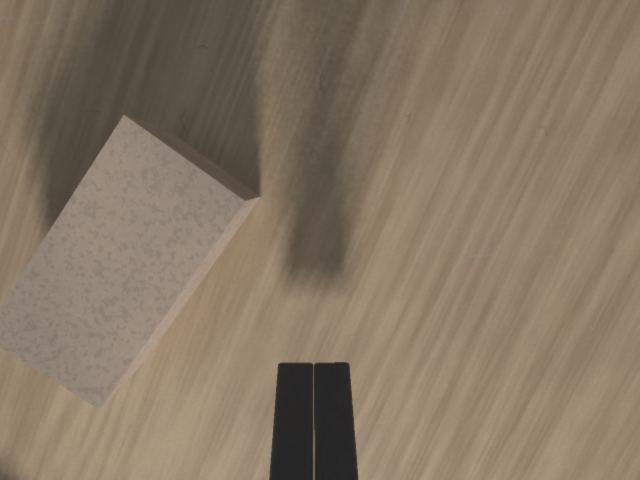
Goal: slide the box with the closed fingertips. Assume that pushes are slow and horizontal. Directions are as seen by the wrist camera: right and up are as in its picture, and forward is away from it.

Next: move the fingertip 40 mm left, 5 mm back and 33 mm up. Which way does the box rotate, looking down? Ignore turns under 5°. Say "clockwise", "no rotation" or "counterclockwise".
counterclockwise
